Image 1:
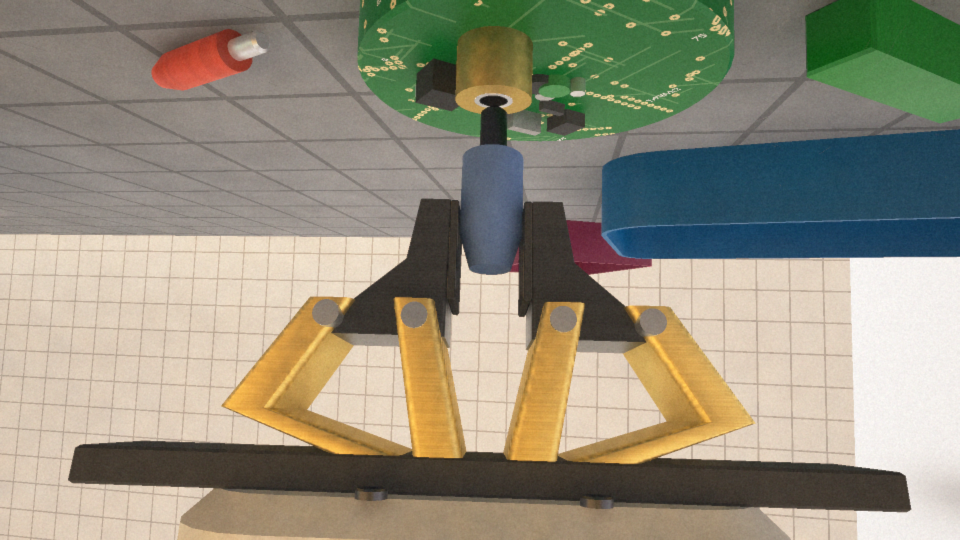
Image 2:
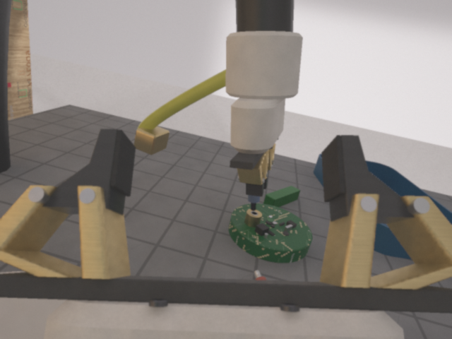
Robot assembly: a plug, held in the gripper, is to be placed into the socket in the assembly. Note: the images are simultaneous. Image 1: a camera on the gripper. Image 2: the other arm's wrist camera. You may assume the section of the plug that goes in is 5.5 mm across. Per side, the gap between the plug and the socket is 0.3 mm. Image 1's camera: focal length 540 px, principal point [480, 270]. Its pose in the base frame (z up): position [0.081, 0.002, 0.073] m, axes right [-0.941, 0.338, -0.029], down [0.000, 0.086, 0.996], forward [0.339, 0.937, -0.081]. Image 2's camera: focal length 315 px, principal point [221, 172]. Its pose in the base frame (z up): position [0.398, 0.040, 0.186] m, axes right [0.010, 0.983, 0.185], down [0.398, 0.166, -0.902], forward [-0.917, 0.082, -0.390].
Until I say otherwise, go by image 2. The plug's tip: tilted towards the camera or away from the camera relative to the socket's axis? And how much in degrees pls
Towards, 1°
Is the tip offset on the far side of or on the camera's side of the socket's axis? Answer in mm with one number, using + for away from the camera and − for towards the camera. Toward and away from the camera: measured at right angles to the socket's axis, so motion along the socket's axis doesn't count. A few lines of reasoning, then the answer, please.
Image 2: tip at [253, 210], socket at [254, 213]
Image 1: tip at [494, 110], socket at [493, 100]
Let g be the gap along the axis, d the offset away from image 2's camera, and s the offset to the right in image 2
s ≈ -2.0 mm
In image 2 it looks 2.7 mm out along the axis: 0.88 g + 0.48 d = 2.7
In image 1 it looks 0.2 mm across the axis (right is positive): 0.99 d + 0.1 s = 0.2
Solving: g = 2.8 mm, d = 0.4 mm
Answer: 0.4
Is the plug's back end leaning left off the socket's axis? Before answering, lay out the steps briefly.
Tip at [253, 210]
10 mm back along its center line: [253, 201]
If it were straight, that would be at [255, 201]
The difference has a component of 1.8 px left
At about 0.99 px/mm, that's 1.8 / 0.99 = 1.8 mm
Its back end leans asin(1.8 / 10) = 10° that way, so its tip points right
Answer: Yes
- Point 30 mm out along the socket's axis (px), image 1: [489, 242]
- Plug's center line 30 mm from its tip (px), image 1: [490, 249]
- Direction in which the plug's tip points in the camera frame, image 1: [0.03, -0.96, 0.27]
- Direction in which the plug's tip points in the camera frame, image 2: [-0.01, 0.94, 0.34]
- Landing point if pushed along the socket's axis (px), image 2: [252, 212]
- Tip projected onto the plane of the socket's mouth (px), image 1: [494, 97]
